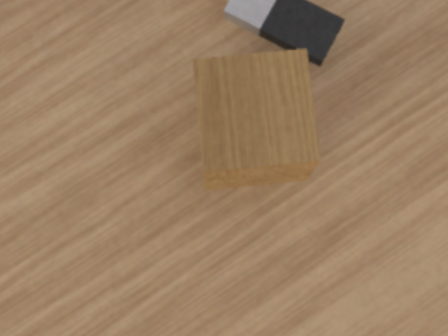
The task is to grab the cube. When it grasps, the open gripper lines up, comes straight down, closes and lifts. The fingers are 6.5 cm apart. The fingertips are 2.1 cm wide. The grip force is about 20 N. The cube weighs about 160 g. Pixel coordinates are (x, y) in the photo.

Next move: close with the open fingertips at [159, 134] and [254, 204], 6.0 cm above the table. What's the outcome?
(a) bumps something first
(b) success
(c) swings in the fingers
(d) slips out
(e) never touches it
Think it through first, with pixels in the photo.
Way in: clear.
The fingers overlap it by 0.5 cm from their tips.
They meet a corner or a slope.
That's too steep for friction to hold.
Answer: d
